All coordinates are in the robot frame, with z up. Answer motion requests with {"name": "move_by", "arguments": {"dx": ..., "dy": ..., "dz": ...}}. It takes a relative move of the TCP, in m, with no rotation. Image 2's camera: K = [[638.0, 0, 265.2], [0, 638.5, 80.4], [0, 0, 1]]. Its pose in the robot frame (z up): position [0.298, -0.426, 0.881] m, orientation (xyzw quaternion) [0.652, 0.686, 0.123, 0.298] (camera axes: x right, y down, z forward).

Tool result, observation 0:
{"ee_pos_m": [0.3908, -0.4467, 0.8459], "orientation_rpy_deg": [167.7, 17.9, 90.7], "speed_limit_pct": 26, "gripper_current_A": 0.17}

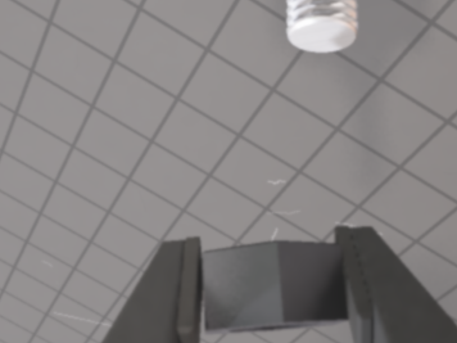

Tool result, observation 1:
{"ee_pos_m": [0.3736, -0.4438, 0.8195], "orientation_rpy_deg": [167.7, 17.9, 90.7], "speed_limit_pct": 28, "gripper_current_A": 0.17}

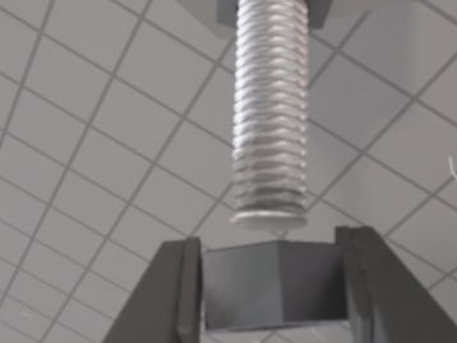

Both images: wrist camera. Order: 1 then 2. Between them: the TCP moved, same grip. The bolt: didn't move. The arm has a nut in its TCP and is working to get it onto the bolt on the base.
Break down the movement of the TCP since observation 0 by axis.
[-0.0172, 0.0029, -0.0264]

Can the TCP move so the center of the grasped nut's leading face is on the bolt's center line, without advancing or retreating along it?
{"name": "move_by", "arguments": {"dx": 0.0002, "dy": 0.0000, "dz": -0.0001}}
